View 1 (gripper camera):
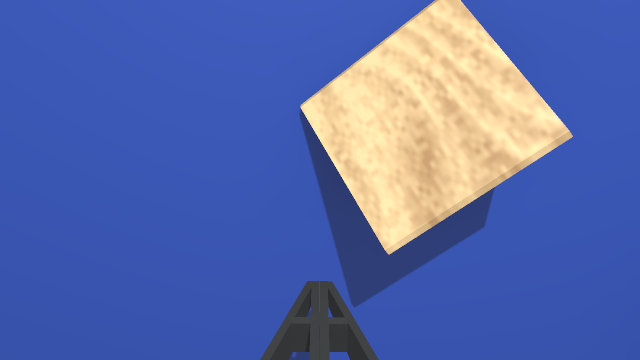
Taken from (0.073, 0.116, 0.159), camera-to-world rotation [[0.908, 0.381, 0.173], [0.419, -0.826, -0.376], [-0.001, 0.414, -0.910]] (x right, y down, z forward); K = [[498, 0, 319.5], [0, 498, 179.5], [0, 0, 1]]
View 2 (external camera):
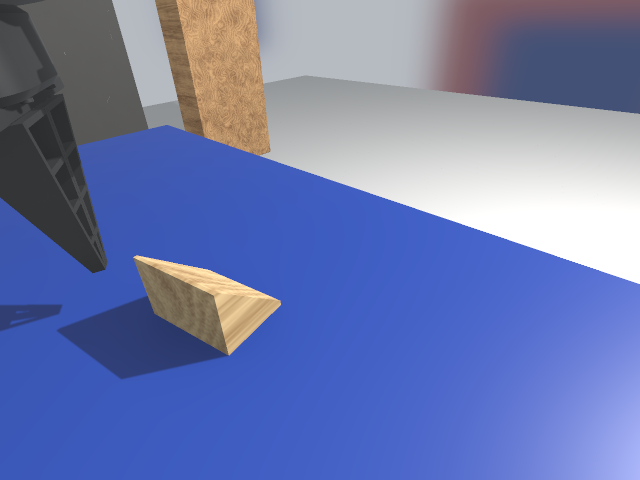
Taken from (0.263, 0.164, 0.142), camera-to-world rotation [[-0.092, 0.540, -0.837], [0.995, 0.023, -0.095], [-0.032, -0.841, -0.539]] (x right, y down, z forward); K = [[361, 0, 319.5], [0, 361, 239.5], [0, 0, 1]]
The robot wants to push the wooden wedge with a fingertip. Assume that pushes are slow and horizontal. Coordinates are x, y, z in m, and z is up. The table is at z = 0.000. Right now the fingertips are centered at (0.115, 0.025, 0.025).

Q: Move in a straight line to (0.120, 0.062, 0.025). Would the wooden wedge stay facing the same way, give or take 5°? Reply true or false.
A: true
